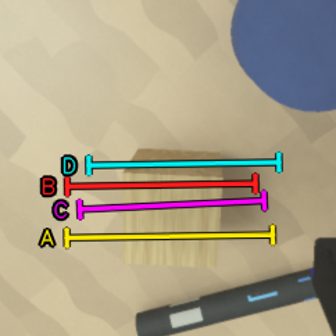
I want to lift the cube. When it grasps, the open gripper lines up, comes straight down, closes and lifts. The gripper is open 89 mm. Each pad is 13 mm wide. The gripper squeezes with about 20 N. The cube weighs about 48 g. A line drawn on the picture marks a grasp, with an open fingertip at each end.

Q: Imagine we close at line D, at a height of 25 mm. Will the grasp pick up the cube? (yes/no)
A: yes
